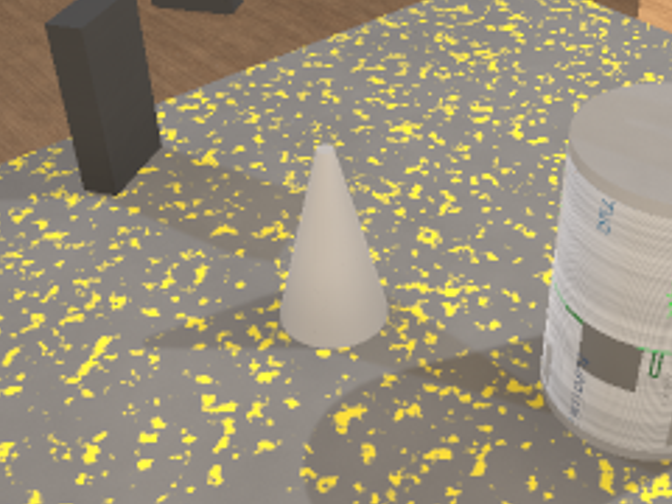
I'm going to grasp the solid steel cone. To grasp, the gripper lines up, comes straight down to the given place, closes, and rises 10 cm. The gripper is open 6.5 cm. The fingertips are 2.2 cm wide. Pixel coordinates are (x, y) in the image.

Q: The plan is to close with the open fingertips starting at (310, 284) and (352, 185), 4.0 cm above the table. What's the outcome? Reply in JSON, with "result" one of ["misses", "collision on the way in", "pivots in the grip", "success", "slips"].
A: {"result": "success"}
